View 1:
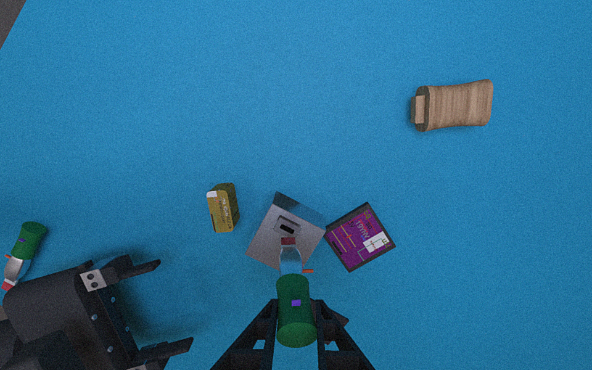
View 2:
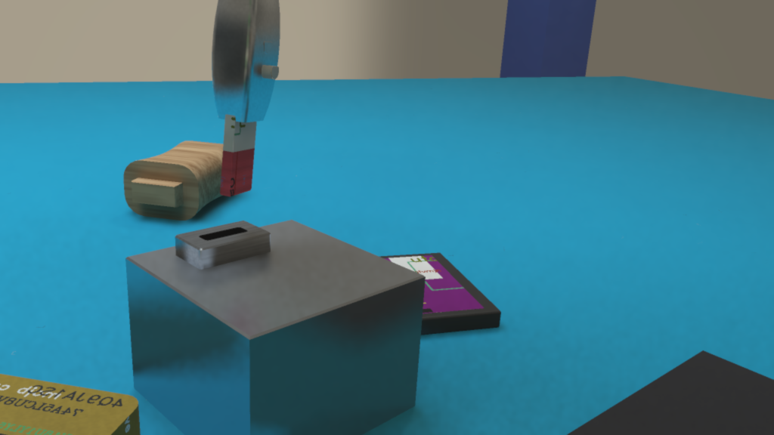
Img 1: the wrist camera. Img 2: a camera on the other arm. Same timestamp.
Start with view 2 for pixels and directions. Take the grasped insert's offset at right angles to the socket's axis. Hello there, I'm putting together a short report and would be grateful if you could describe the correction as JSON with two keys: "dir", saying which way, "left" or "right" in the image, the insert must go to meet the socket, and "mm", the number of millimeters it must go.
{"dir": "left", "mm": 3.3}
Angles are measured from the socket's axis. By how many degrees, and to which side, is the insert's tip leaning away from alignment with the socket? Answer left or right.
5 degrees, left
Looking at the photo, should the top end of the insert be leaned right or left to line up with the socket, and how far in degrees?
Left, 5°
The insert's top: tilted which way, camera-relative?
Away from the camera.
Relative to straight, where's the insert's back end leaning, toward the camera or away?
It's leaning away from the camera.
